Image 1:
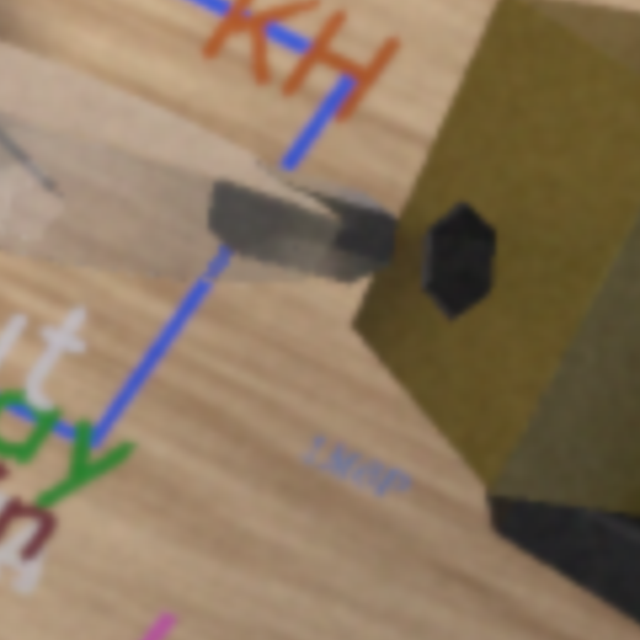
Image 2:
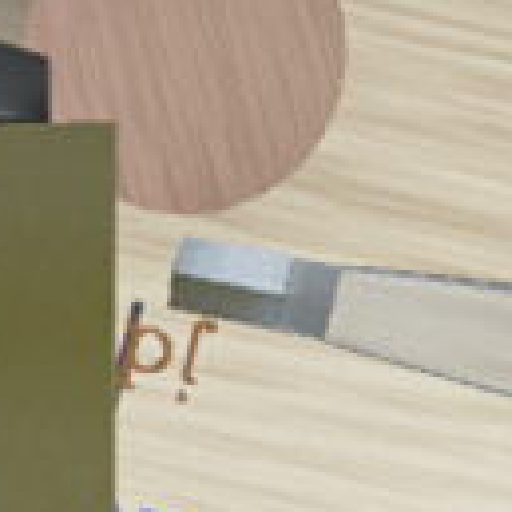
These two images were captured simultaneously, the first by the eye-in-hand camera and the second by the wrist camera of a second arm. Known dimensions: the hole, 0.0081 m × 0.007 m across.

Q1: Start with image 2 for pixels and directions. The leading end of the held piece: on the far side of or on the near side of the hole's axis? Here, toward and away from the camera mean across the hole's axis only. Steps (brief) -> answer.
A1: Image 2: leading end at [179, 272], hole at [113, 284]
Image 1: leading end at [359, 238], hole at [457, 260]
Let g be the gap along the axis, d the offset away from image 2's camera, and s the offset downward in image 2
s ≈ -0.9 mm
In image 2 it looks 5.3 mm out along the axis: 1.0 g - 0.02 d = 5.3
In image 1 it looks 6.4 mm out along the axis: 0.82 g + 0.53 d - 0.23 s = 6.4
Solving: g = 5.4 mm, d = 3.4 mm
=> Far side
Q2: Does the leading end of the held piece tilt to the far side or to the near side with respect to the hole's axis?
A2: Far side
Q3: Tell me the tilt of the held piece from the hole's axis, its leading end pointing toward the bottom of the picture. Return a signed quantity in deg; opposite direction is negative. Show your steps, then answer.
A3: Leading end at [179, 272]
20 mm back along its center line: [441, 326]
If it were straight, that would be at [438, 270]
The difference has a component of 54.3 px toward the bottom of the picture
At about 12.97 px/mm, that's 54.3 / 12.97 = 4.2 mm
Its rear end leans asin(4.2 / 20) = 12° that way, so its leading end points toward the top of the picture
=> -12
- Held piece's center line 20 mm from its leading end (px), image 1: [161, 183]
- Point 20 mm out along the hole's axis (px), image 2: [376, 282]
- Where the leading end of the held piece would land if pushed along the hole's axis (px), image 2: [112, 273]
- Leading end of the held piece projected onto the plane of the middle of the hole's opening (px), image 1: [428, 249]
